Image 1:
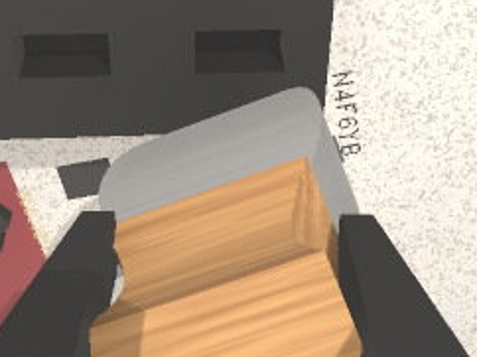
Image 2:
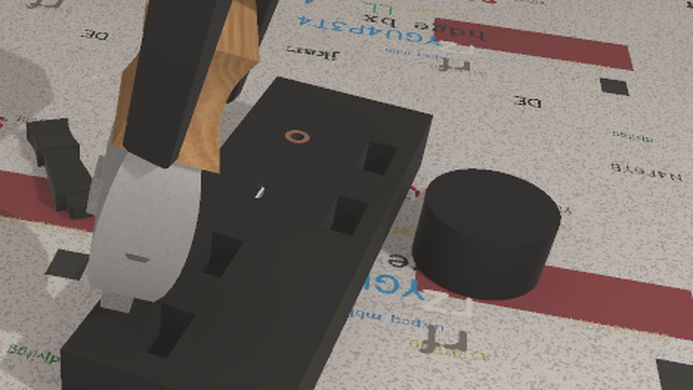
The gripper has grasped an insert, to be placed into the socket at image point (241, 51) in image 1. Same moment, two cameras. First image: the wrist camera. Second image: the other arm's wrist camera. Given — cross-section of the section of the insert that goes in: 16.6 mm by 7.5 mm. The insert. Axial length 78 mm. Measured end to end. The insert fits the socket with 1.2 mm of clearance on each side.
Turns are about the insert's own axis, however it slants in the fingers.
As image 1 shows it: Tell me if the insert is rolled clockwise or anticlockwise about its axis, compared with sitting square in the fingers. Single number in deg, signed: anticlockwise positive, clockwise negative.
22
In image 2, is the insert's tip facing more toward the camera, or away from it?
Away
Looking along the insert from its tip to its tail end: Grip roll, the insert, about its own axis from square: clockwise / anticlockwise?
Clockwise
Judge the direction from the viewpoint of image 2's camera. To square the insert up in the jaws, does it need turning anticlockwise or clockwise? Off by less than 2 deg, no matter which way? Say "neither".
Clockwise
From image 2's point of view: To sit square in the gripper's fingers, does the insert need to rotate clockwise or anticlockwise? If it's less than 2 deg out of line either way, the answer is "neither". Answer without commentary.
Clockwise
